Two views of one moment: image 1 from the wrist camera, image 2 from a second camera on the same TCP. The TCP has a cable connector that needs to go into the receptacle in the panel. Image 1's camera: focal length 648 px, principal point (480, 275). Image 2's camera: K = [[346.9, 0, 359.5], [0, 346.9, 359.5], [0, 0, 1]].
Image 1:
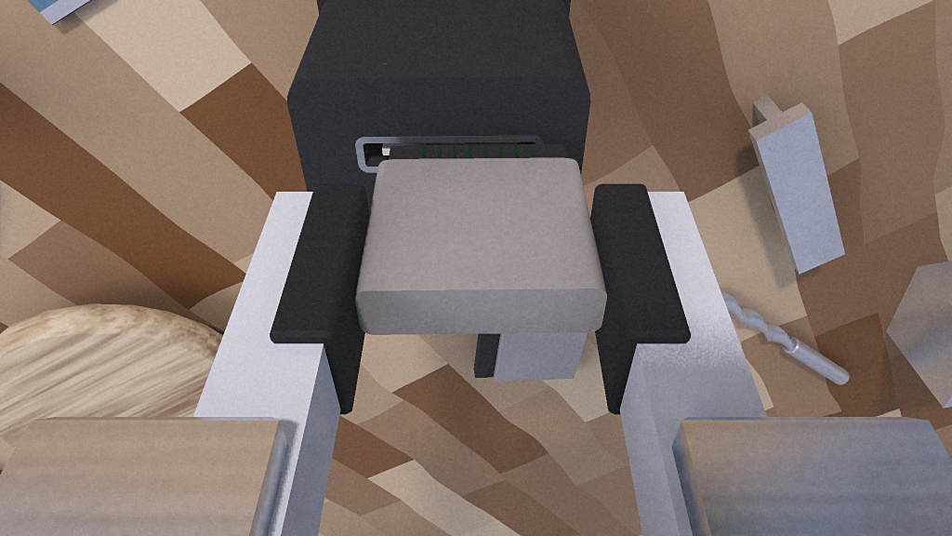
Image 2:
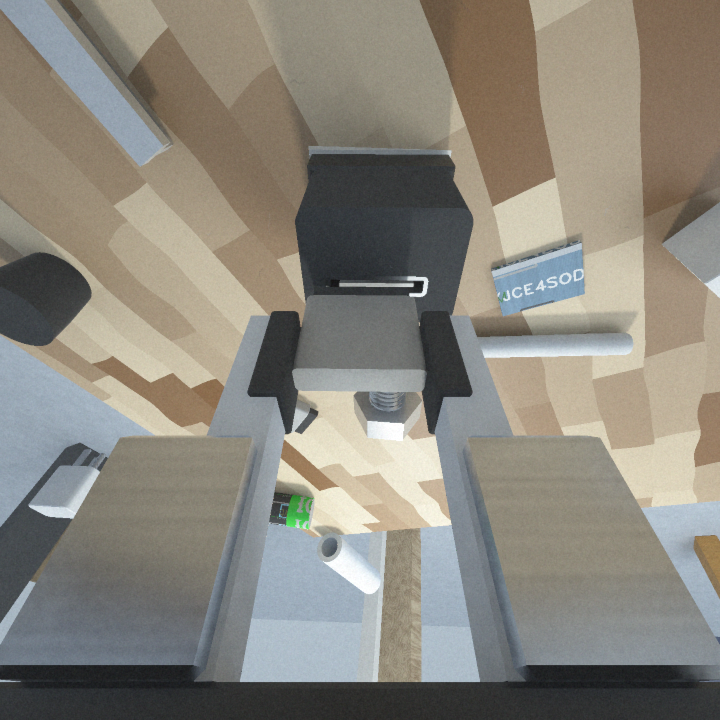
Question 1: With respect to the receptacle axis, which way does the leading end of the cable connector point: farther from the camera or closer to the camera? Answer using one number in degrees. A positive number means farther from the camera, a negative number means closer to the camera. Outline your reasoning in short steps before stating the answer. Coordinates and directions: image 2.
If it were straight, the cable connector would be seen about 33° from end-on
It's seen about 34° from end-on
Its rear end leans 34 - 33 = 1° farther from the camera, so its leading end points closer to the camera
So: -1

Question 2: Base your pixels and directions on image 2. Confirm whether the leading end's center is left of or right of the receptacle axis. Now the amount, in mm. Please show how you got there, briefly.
Leading end at (361, 292), receptacle at (376, 286)
Gap along the axis ≈ 1.8 mm
Pushed straight in, it lands at (361, 289)
Its miss has a component of 15.2 px left
Scale that way ≈ 3.52 px/mm
Offset = 15.2 / 3.52 = 4.3 mm
So: left, 4.3 mm

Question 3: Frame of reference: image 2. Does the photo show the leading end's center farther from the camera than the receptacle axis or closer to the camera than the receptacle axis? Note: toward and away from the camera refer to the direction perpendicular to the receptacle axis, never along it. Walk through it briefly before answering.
Image 2: leading end at (361, 292), receptacle at (376, 286)
Image 1: leading end at (477, 155), receptacle at (450, 154)
Let g be the gap along the axis, d the offset away from image 2's camera, and s the offset to the right in image 2
s ≈ -4.3 mm
In image 2 it looks 1.5 mm out along the axis: 0.54 g + 0.84 d + 0.03 s = 1.5
In image 1 it looks 0.0 mm out along the axis: 0.55 g - 0.83 d + 0.07 s = 0.0
Solving: g = 1.8 mm, d = 0.8 mm
So: farther
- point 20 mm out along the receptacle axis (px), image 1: (447, 239)
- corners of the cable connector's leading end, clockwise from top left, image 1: (390, 144), (565, 143), (563, 165), (392, 167)
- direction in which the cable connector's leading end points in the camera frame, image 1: [-0.01, -0.68, 0.73]
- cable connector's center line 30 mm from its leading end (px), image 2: (359, 371)
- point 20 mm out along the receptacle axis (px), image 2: (378, 331)
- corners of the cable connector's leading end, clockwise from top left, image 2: (314, 286), (408, 287), (407, 299), (315, 298)
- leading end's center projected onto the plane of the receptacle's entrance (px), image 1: (477, 148)

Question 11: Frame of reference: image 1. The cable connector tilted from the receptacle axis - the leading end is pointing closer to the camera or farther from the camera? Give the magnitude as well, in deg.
farther, 1°
